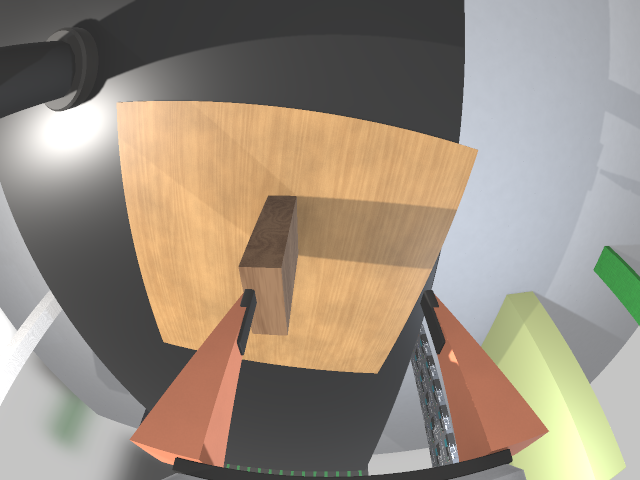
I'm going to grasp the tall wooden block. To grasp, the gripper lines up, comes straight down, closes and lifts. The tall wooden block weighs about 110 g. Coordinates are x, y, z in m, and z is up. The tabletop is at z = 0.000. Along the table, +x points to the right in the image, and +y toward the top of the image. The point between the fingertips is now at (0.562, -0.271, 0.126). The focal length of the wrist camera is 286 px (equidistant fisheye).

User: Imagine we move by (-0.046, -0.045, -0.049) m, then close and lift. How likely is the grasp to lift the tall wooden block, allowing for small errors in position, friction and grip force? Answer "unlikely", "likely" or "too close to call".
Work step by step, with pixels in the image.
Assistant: Open fingertips: (220, 292) and (337, 296)
Their height above the table: 0.077 m
Way in: clear.
The fingers overlap it by 0.031 m from their tips.
Width at the pads: 0.026 m
Once gripped, the pads press on it head-on.
Weight: about 110 g
Center of mass: (275, 258), 0.020 m horizontally from the middle of where it's gripped
The pads can hold that.
Answer: likely

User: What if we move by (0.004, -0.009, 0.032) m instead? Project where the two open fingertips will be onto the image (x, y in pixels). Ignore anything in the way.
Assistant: (254, 350) and (438, 349)

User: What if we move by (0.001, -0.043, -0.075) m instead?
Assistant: (280, 272) and (390, 273)

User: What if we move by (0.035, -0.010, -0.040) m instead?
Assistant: (318, 267) and (448, 267)

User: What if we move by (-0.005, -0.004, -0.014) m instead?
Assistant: (253, 285) and (408, 287)
